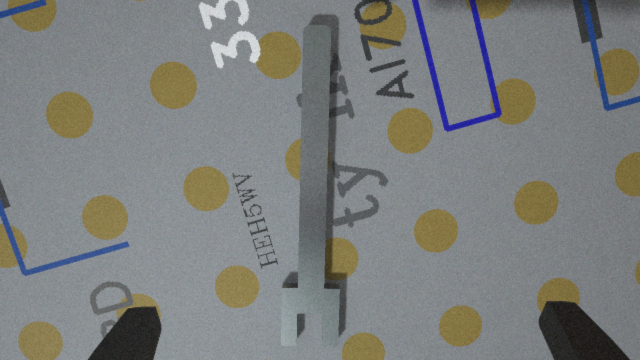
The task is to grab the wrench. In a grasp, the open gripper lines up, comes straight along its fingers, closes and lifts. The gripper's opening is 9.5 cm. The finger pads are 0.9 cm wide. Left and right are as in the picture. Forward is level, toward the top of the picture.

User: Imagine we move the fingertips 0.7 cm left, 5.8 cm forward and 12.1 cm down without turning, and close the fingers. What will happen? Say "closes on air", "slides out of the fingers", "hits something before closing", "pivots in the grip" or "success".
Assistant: success

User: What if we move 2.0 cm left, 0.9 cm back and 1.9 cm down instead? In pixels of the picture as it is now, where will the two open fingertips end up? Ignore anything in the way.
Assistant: (108, 321) and (440, 317)

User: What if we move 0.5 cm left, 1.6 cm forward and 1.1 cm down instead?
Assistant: (148, 241) and (506, 237)

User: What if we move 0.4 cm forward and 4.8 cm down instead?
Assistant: (203, 249) and (478, 246)

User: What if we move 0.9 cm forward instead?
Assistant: (157, 280) and (544, 275)

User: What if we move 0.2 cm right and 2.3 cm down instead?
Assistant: (190, 284) and (512, 280)

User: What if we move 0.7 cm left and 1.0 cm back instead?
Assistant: (133, 356) and (513, 350)
